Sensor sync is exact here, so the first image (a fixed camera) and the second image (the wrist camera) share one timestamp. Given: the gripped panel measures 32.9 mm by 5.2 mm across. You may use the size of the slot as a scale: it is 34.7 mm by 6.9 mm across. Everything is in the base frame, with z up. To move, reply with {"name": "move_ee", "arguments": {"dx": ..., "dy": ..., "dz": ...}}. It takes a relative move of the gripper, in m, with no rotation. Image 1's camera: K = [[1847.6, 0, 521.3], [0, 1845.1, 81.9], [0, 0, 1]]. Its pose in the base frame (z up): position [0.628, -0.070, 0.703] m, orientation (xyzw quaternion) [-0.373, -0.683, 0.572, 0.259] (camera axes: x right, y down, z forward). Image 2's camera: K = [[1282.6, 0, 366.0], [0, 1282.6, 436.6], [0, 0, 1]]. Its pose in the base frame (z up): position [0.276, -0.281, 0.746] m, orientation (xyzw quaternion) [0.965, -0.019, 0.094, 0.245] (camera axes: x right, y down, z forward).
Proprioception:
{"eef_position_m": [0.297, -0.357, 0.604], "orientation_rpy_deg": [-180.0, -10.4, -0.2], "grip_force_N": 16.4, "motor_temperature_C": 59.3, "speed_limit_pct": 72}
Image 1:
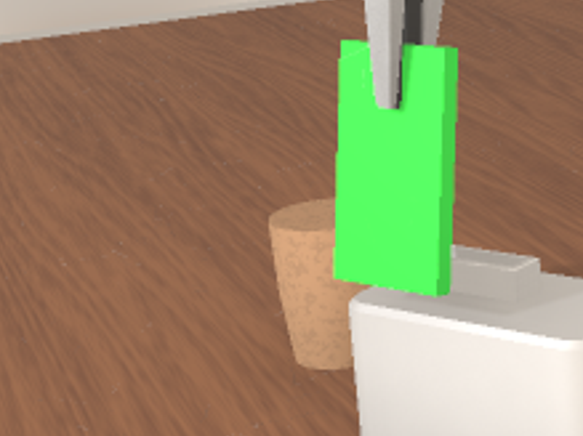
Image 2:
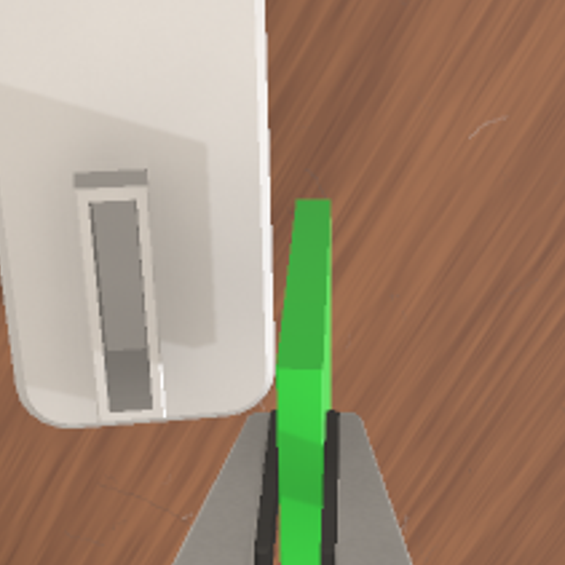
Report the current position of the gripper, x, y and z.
[0.297, -0.357, 0.604]
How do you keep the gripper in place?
{"name": "move_ee", "arguments": {"dx": 0.000, "dy": 0.000, "dz": 0.000}}
